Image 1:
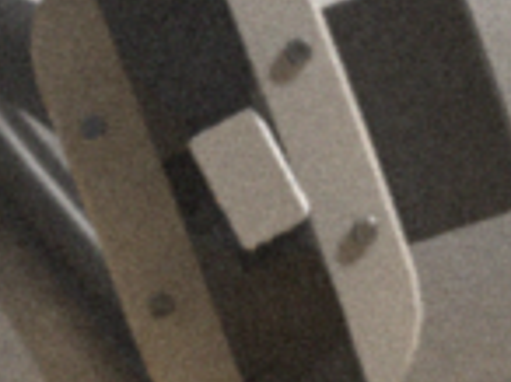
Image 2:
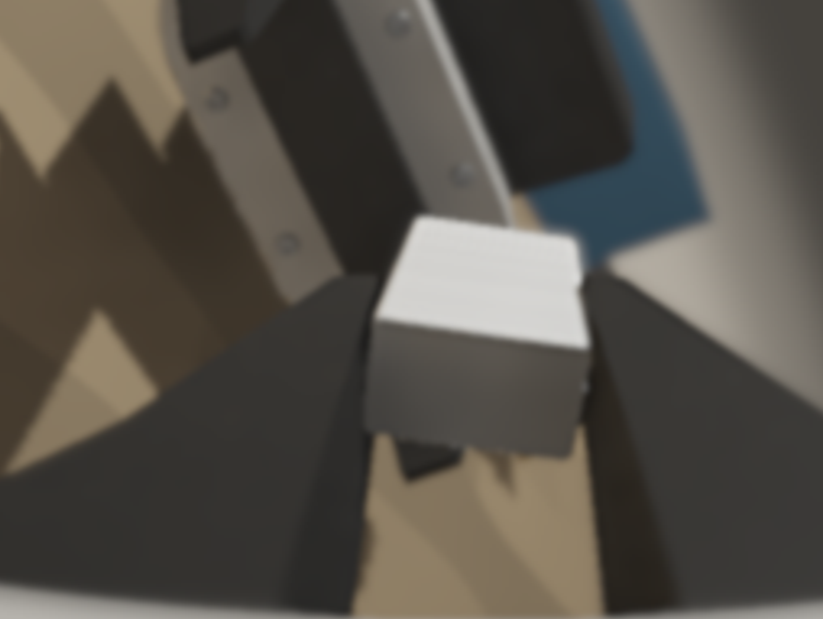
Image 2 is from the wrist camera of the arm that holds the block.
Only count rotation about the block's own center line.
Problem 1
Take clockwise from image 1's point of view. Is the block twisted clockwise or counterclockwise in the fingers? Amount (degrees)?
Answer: 8 degrees counterclockwise
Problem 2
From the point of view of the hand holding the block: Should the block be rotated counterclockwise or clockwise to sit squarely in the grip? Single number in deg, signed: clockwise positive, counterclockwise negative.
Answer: -8
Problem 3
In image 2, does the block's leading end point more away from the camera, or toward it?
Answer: Away
